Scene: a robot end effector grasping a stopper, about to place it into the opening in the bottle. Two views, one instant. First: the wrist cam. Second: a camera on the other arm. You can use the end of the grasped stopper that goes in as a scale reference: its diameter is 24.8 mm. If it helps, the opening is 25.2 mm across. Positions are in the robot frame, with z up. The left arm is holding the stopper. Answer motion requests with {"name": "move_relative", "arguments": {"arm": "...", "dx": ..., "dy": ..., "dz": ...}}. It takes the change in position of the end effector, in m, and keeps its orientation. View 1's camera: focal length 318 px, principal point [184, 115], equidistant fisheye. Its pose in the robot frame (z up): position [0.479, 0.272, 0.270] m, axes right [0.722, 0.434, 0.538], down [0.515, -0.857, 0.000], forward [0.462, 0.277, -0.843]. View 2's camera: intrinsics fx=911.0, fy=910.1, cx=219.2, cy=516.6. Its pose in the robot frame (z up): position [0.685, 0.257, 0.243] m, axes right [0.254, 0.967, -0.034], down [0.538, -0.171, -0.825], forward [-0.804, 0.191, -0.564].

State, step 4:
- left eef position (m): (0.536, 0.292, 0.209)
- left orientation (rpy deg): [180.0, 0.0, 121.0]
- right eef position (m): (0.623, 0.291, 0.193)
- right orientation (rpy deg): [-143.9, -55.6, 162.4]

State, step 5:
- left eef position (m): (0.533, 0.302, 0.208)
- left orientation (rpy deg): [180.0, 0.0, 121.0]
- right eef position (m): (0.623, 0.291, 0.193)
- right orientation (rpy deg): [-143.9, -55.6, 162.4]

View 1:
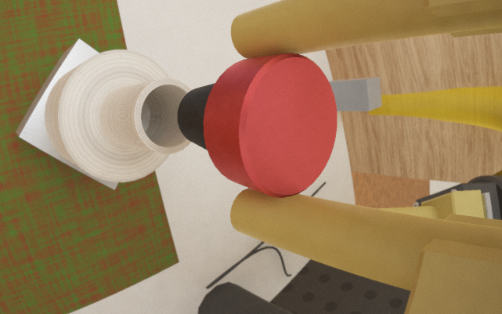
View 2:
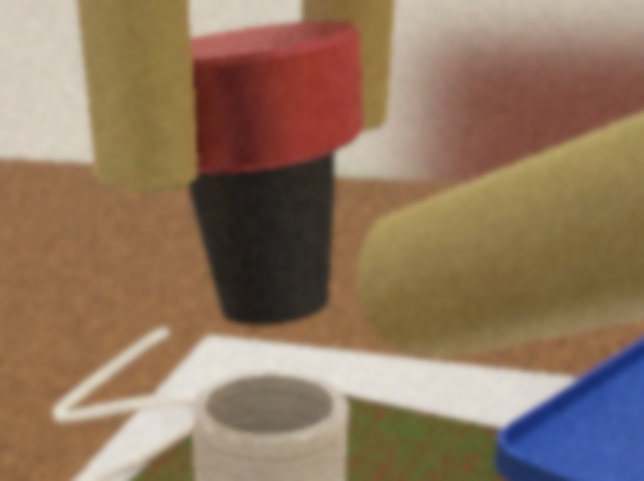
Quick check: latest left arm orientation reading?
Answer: [180.0, 0.0, 121.0]
